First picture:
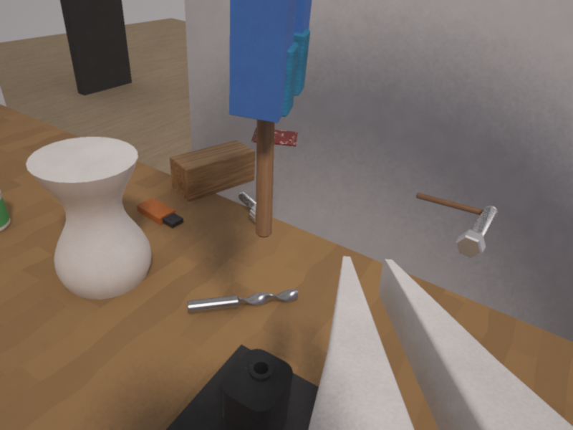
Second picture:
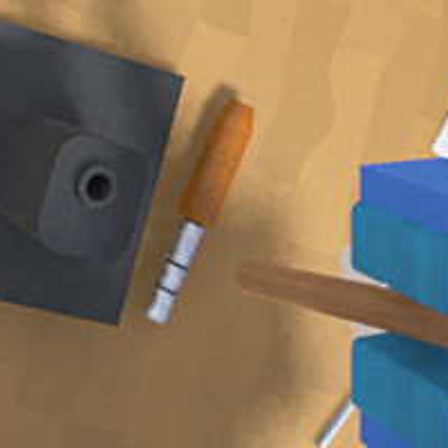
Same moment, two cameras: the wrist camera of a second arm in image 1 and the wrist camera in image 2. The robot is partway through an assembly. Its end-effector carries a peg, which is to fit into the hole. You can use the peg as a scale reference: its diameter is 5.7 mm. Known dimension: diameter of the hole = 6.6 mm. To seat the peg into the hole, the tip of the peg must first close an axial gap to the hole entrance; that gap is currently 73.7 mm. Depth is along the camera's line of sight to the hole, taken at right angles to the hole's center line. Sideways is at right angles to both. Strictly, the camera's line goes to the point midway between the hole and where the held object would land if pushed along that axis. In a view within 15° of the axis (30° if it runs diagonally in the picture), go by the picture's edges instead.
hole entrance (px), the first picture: [261, 367]
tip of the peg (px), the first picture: [263, 235]
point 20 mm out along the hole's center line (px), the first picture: [263, 337]
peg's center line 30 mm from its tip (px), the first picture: [265, 151]
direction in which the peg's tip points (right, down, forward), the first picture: [-0.04, 0.92, 0.40]
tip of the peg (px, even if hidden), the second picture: [248, 276]
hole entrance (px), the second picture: [99, 187]
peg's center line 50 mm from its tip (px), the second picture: [412, 315]
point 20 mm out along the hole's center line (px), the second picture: [133, 205]
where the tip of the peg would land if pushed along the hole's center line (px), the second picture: [90, 190]
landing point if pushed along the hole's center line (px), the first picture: [255, 367]
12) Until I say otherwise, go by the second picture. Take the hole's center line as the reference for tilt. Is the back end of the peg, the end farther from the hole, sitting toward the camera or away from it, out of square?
Toward the camera
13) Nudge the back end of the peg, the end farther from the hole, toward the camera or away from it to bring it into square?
Away from it
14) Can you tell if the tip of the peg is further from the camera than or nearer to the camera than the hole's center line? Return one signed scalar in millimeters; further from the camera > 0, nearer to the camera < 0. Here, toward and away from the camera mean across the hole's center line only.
-1.6
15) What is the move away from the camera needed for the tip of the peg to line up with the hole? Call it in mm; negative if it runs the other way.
1.6
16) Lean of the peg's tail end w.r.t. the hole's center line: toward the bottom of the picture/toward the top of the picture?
up
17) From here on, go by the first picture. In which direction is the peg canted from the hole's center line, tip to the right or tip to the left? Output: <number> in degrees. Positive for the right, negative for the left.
2
